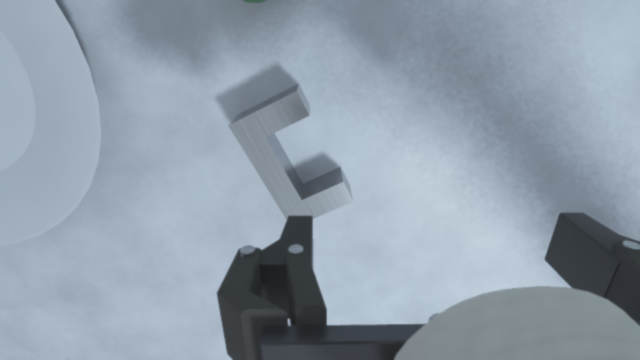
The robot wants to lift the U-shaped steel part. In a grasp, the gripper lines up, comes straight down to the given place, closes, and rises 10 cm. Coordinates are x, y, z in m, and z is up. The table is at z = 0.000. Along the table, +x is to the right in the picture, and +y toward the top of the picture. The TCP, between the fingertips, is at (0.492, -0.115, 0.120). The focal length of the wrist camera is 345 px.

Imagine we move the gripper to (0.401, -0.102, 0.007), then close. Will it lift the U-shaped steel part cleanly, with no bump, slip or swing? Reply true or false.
true

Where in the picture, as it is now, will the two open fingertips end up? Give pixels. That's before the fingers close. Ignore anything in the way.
(179, 127) and (320, 125)

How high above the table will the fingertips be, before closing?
0.007 m
